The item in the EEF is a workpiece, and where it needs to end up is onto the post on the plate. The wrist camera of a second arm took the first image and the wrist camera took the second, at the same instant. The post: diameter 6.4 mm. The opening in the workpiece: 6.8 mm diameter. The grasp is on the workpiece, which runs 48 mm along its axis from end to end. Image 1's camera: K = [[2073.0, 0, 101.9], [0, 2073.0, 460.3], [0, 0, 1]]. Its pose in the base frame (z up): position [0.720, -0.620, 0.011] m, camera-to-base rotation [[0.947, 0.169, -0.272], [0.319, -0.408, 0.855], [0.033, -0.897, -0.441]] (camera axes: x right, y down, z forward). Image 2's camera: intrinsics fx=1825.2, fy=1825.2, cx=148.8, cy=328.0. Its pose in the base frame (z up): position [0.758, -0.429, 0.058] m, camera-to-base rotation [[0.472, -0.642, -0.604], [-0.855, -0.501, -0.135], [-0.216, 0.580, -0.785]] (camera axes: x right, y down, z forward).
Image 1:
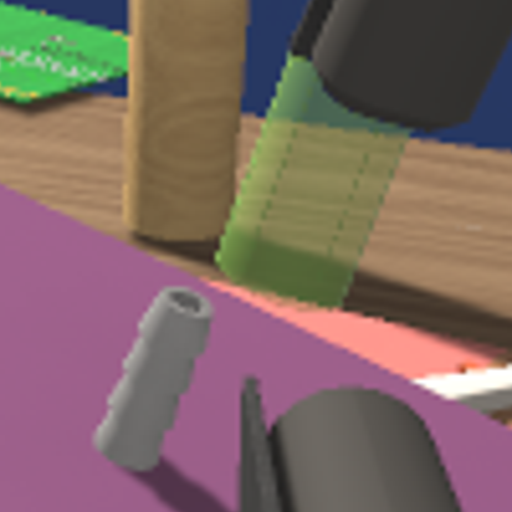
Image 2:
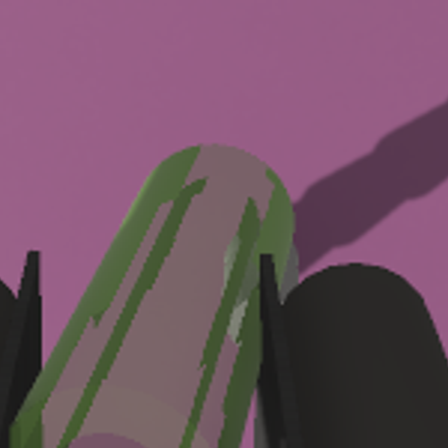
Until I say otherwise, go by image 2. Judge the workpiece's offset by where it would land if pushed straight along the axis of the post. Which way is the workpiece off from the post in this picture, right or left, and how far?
Left, 3.9 mm

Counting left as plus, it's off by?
3.9 mm

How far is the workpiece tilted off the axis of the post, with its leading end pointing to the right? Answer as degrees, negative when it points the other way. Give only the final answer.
5

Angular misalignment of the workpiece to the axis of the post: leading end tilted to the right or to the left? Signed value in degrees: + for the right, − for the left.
5

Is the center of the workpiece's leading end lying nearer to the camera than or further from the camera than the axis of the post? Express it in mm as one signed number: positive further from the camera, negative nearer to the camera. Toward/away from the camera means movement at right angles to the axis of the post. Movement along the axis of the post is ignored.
-9.1

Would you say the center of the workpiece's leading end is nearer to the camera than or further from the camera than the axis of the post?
nearer
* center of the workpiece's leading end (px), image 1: [278, 282]
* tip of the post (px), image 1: [187, 301]
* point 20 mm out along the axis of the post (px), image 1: [270, 99]
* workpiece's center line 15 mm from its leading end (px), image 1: [336, 130]
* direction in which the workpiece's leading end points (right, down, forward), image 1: [-0.30, 0.85, 0.43]
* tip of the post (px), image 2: [260, 326]
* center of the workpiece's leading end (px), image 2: [214, 220]
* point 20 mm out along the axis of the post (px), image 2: [260, 429]
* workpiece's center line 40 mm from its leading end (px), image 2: [130, 434]
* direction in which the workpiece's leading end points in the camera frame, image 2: [0.15, -0.35, 0.92]
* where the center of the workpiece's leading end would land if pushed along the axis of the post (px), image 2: [215, 213]
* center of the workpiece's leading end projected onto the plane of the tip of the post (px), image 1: [270, 299]

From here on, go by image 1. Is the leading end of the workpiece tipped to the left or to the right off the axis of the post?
right

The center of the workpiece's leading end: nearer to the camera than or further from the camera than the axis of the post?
further

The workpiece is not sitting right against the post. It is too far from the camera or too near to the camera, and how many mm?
Too far from the camera, by 7.2 mm.
